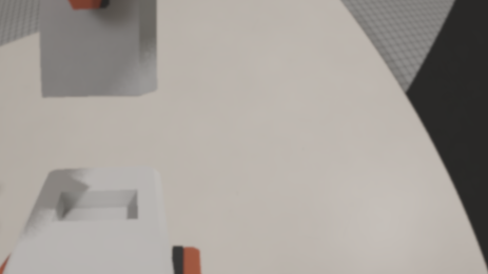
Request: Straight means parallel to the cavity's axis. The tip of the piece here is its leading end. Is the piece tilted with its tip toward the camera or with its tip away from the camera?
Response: It's tilted 10° with its tip toward the camera.
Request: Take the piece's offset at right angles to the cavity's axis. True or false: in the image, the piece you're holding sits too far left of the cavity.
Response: False
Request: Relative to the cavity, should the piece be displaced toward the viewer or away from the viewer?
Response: Away from the viewer
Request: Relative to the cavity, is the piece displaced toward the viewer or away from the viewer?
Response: Toward the viewer
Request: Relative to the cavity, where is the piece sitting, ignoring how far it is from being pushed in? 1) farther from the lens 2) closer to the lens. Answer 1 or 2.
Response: 2
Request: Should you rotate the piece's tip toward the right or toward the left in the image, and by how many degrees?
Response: Toward the right, 2°
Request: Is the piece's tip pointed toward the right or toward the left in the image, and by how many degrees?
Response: Toward the left, 2°
